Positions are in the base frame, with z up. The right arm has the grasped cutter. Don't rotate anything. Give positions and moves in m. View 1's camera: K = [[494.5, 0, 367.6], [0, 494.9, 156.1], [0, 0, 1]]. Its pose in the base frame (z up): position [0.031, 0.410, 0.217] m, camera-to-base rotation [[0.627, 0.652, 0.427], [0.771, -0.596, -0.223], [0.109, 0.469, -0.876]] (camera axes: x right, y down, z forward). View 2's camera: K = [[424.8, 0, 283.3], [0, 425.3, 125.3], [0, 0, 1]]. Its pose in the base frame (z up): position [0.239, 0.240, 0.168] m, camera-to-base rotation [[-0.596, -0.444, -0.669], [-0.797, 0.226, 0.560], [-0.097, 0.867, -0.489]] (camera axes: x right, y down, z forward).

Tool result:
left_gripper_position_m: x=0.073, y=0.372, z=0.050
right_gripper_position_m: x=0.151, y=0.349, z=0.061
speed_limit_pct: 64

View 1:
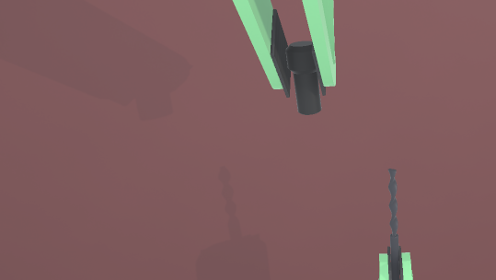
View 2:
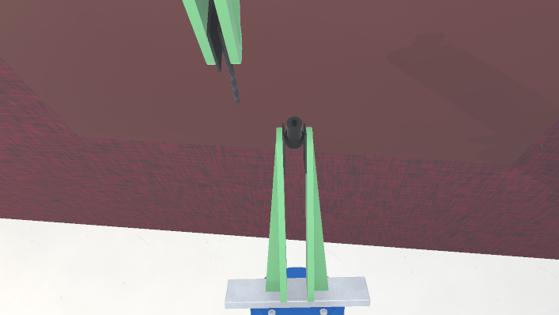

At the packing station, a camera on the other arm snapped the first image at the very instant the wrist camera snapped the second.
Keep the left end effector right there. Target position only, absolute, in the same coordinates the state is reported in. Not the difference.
x=0.073, y=0.372, z=0.050
